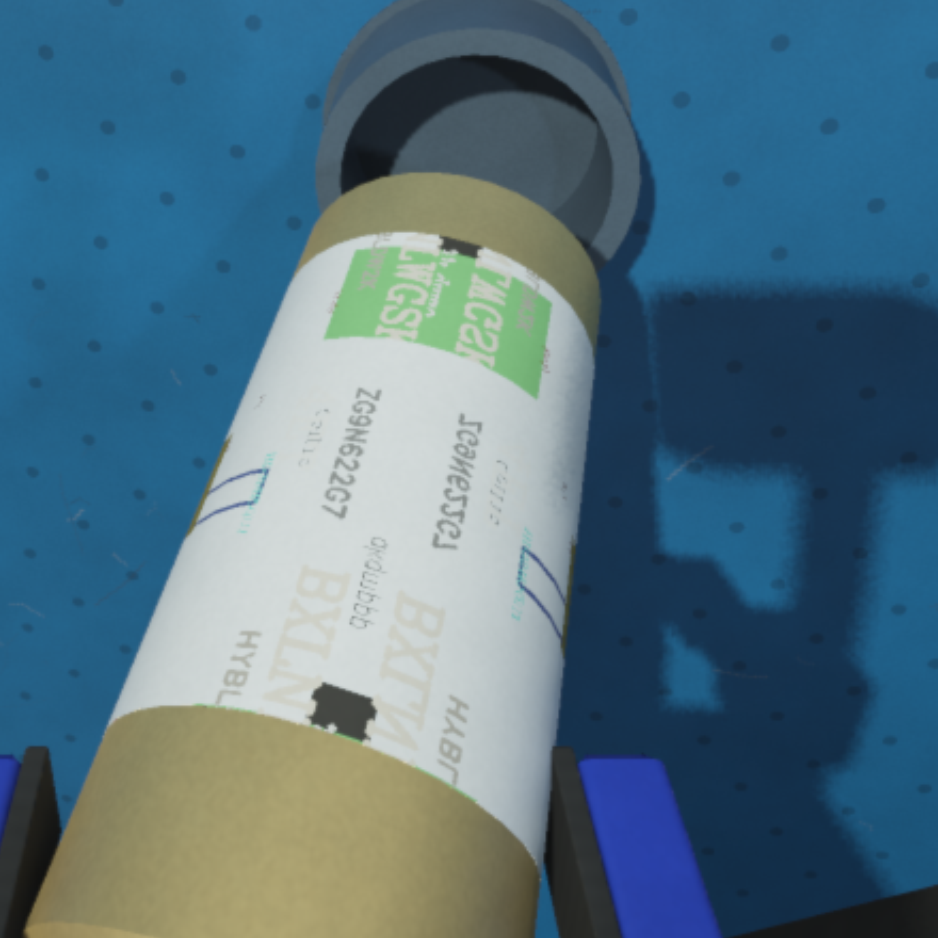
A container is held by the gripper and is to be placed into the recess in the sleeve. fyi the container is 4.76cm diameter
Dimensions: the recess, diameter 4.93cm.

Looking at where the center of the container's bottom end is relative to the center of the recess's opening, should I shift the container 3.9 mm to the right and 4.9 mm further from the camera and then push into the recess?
No. That move goes the wrong way. Tilt the container's tail end 9° to the right and 15° nearer to the camera, pivoting on its leading end. Move the container 3.9 mm to the right and 4.9 mm nearer to the camera. Then slide it straight in.
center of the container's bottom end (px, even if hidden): (449, 280)
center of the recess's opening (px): (473, 184)
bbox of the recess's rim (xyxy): [340, 55, 612, 299]
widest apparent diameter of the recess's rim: 272 px
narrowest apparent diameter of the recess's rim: 244 px
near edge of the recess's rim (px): (476, 54)
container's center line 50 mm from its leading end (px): (381, 549)
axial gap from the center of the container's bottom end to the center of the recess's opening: 27.0 mm
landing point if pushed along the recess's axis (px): (452, 208)
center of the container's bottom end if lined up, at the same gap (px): (474, 253)
